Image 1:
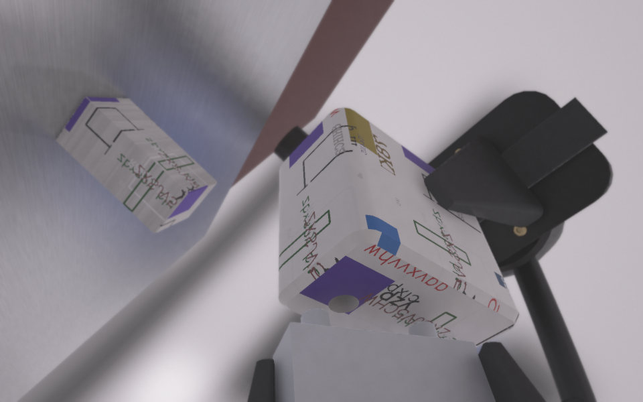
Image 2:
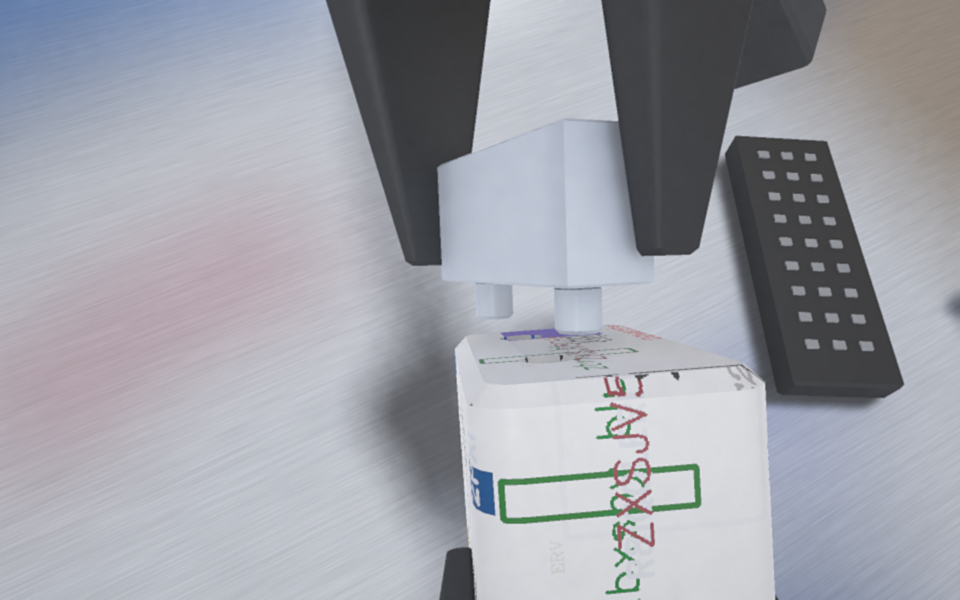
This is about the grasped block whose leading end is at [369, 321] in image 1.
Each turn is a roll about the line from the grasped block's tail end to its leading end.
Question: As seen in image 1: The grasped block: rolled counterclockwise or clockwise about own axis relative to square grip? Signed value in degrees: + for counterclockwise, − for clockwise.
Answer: -19

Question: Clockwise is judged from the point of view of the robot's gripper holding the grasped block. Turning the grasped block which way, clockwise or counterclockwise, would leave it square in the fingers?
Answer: counterclockwise
